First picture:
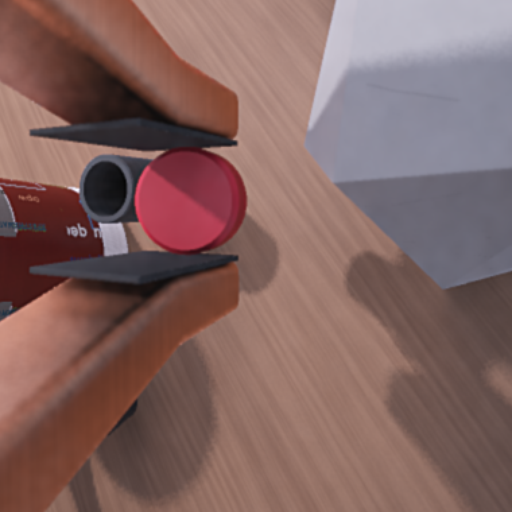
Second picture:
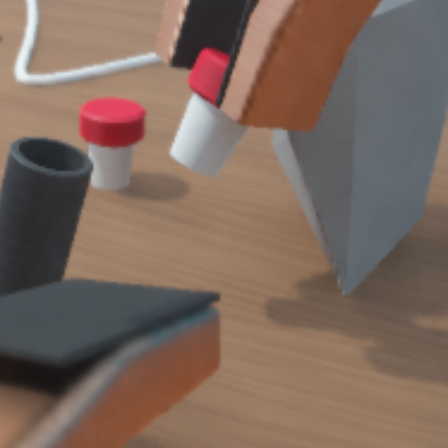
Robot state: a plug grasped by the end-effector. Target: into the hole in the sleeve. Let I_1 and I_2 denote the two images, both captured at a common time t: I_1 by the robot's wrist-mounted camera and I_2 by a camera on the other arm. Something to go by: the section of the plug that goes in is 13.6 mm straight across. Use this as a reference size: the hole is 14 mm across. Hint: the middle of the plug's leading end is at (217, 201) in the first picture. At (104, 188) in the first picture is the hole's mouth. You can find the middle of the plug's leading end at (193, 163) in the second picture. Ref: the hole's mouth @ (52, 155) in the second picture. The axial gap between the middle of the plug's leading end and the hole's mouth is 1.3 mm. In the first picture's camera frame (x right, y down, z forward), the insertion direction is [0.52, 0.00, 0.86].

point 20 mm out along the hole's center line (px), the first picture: (46, 187)
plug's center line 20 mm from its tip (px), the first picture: (189, 200)
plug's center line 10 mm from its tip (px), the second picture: (215, 123)
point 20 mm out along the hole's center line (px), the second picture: (75, 62)
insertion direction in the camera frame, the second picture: [-0.26, 0.90, 0.35]
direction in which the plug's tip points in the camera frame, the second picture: [-0.43, 0.87, 0.24]
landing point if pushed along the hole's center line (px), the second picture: (192, 169)
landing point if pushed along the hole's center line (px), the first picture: (220, 201)
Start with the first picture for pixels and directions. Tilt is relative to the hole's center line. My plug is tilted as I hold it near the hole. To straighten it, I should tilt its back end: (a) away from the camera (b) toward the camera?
a
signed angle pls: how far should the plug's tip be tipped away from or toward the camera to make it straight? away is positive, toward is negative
-12°
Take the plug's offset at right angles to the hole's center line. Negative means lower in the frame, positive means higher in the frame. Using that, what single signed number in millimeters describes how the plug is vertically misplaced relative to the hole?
-2 mm
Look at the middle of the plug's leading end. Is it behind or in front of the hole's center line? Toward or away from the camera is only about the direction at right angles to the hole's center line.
in front
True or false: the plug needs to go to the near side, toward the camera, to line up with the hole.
False
